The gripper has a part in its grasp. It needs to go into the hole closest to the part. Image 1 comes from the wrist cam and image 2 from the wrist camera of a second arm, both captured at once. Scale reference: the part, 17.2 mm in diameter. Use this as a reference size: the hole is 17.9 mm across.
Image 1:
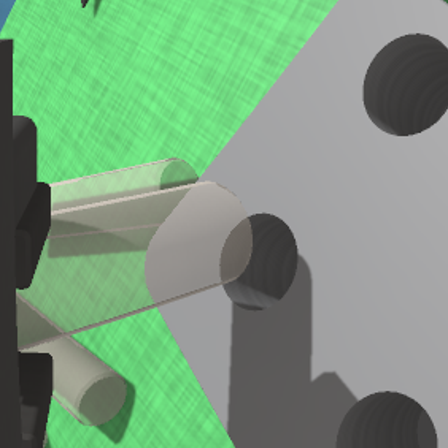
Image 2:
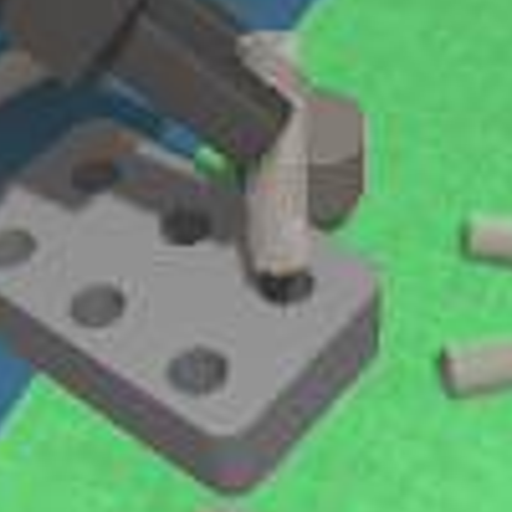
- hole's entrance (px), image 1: (257, 261)
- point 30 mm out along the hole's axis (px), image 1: (135, 235)
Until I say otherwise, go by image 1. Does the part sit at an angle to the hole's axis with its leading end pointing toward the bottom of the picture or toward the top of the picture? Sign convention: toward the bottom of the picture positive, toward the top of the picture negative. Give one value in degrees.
-20
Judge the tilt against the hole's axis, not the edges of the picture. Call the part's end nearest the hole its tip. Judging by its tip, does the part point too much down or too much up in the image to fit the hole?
up
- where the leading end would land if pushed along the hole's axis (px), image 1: (266, 243)
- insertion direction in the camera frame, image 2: [-0.01, 0.60, 0.80]
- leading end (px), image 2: (279, 262)
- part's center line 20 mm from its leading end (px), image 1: (123, 256)
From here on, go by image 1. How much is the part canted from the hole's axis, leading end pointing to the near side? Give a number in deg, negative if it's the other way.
-1
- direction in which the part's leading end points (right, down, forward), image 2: [0.01, 0.84, 0.54]
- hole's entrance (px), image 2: (285, 283)
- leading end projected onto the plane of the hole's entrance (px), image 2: (281, 292)
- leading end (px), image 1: (216, 231)
